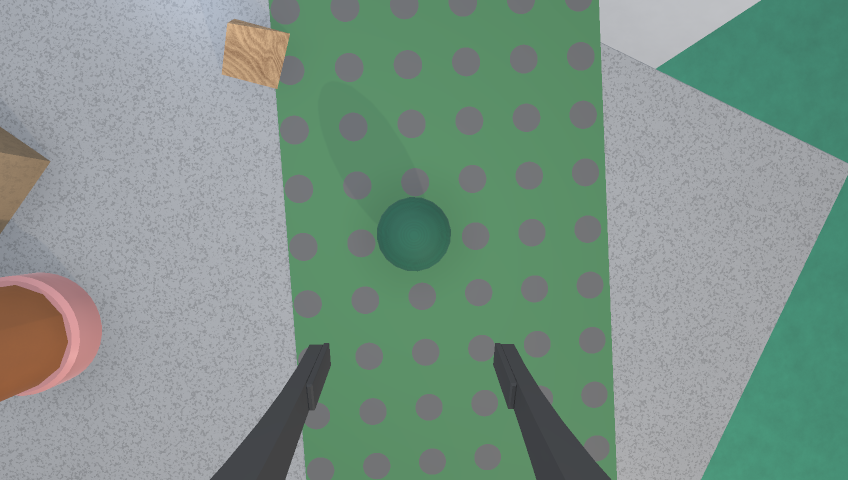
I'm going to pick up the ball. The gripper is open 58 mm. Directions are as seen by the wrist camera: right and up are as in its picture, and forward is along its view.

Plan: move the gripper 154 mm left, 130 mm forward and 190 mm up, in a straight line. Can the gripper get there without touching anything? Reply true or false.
false
